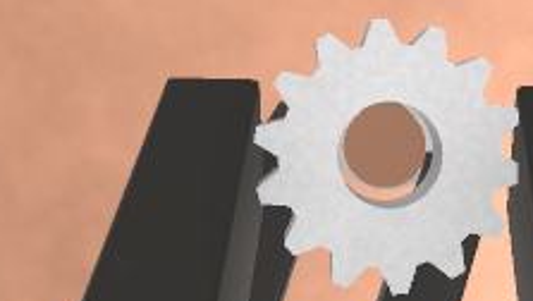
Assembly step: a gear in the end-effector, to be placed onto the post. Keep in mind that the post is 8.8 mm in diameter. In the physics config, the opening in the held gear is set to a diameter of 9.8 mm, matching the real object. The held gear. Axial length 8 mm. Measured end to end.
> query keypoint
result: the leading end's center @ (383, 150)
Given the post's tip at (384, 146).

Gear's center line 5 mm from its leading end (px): (387, 153)
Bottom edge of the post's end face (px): (384, 188)
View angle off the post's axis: 3 degrees
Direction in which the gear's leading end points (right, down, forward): [-0.07, 0.11, 0.99]
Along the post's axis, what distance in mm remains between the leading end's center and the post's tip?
Can't tell exactly from nearly end-on: probably 6 to 20 mm. A look from the side would settle it.
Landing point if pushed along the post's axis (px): (383, 145)
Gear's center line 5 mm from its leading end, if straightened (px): (383, 153)
